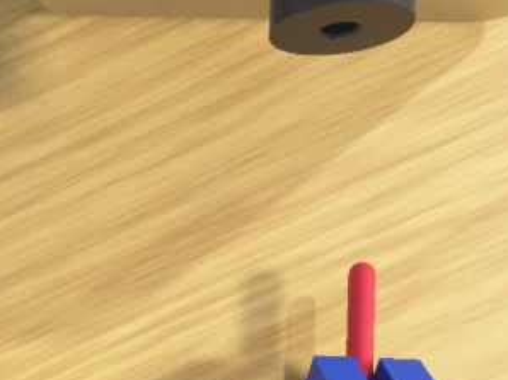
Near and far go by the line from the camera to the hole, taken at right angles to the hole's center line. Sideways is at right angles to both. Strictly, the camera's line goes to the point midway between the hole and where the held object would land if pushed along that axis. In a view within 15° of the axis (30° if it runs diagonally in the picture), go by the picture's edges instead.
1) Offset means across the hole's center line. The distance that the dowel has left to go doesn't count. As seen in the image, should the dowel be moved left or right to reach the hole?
Left

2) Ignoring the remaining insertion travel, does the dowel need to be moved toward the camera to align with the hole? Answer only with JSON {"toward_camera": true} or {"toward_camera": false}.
{"toward_camera": true}
